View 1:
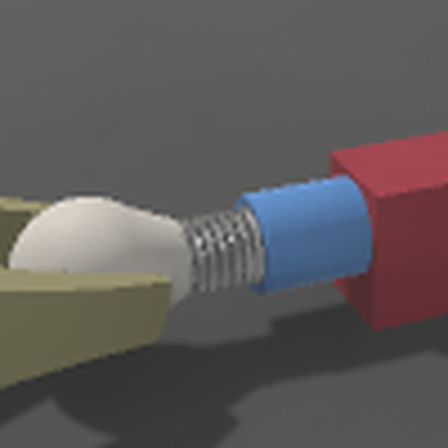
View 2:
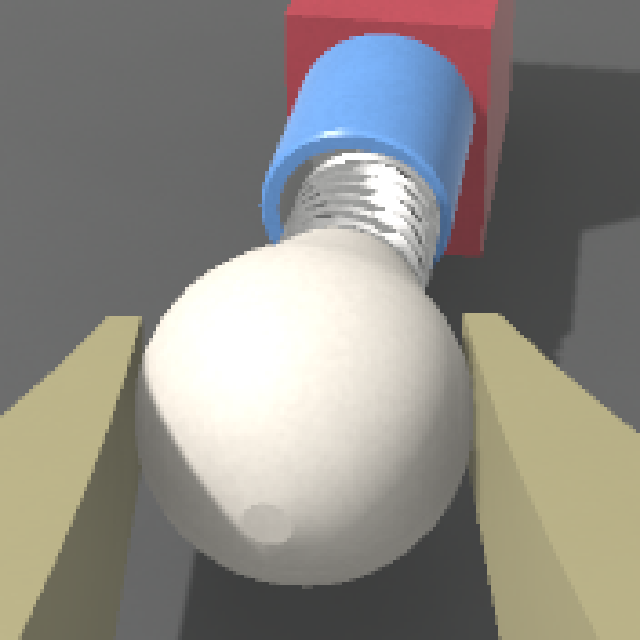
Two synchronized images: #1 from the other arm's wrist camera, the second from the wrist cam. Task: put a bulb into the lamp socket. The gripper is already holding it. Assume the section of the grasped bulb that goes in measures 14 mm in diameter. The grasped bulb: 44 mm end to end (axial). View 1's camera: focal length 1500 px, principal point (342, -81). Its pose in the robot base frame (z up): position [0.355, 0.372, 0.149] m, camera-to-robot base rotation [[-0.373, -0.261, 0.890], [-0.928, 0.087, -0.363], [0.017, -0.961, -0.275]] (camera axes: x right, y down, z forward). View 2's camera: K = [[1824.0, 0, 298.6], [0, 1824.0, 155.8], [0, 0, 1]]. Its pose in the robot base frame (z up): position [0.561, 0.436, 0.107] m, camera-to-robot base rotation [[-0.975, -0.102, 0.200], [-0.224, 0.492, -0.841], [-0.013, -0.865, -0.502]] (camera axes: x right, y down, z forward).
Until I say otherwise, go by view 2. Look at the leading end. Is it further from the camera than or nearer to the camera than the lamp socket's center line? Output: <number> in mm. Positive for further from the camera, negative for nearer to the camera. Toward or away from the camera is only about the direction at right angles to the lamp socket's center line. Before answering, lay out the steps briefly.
View 2: leading end at (369, 212), lamp socket at (354, 216)
View 1: leading end at (251, 244), lamp socket at (250, 244)
Let g be the gap along the axis, d the offset away from view 2's camera, and s the offset to the right in view 2
s ≈ 1.2 mm
In view 2 it looks -0.7 mm out along the axis: 0.55 g + 0.84 d - 0.01 s = -0.7
In view 1 it looks -0.2 mm out along the axis: 0.95 g + 0.22 d - 0.23 s = -0.2
Solving: g = 0.3 mm, d = -1.0 mm
So: -1.0
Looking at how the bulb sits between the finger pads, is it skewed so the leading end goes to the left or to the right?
Right
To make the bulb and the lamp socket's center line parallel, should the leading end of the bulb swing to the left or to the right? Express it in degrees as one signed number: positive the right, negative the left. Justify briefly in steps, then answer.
Leading end at (369, 212)
30 mm back along its center line: (304, 409)
If it were straight, that would be at (311, 410)
The difference has a component of 7.0 px to the left
At about 12.63 px/mm, that's 7.0 / 12.63 = 0.6 mm
Its tail end leans asin(0.6 / 30) = 1° that way, so its leading end points to the right
So: -1
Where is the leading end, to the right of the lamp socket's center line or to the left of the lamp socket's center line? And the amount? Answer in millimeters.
Right, 1.2 mm
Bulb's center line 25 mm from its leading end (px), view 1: (116, 269)
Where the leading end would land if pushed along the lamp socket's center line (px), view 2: (370, 210)
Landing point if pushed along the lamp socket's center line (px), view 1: (252, 244)
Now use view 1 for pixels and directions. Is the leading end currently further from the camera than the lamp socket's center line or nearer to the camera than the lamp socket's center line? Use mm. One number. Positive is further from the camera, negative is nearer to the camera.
-1.6
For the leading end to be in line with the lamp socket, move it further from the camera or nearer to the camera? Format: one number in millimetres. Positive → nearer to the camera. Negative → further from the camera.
-1.6
